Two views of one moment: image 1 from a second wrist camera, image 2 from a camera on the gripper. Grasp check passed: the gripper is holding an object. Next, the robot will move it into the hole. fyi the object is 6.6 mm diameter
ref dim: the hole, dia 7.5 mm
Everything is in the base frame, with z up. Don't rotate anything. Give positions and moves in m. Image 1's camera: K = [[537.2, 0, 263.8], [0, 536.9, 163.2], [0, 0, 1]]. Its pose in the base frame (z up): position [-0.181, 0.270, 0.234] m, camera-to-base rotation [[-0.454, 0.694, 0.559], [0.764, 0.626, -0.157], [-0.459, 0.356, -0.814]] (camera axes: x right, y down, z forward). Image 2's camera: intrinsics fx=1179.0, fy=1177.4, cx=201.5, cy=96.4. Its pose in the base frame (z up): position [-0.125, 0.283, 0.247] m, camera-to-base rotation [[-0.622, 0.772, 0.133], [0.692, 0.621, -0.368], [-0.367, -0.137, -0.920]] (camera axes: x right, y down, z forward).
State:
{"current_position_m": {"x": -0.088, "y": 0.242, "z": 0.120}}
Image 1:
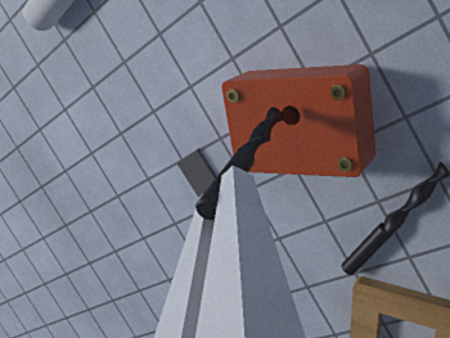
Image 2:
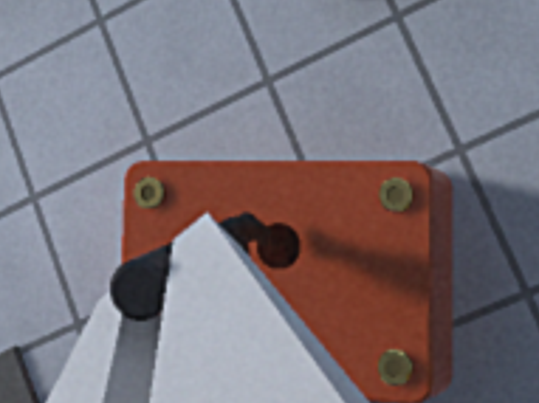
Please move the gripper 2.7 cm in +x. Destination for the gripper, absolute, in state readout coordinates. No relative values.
{"x": -0.061, "y": 0.242, "z": 0.120}

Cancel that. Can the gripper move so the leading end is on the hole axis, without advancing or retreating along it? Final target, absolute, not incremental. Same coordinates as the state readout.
{"x": -0.087, "y": 0.245, "z": 0.120}
